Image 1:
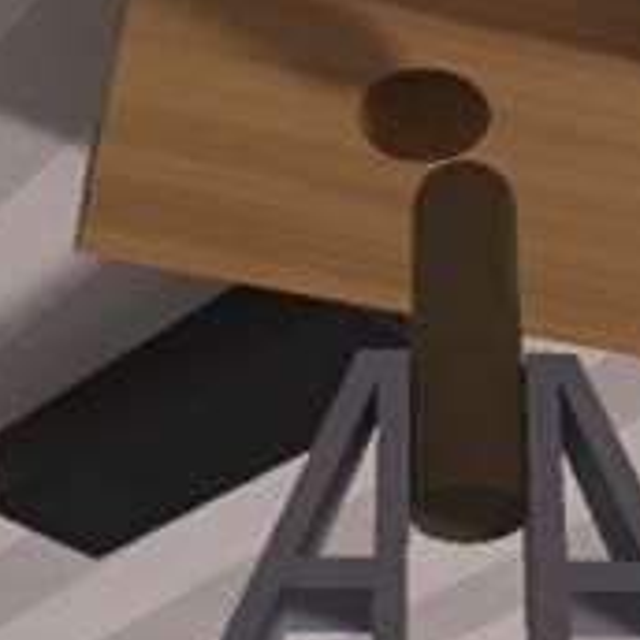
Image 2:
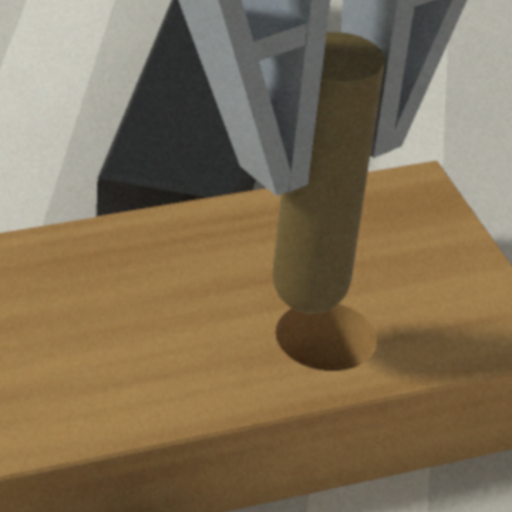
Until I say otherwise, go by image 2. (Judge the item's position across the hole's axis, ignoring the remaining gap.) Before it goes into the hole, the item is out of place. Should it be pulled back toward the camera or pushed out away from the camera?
Pushed out
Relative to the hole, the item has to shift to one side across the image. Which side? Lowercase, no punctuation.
right
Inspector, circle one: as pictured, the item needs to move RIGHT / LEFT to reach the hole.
Right
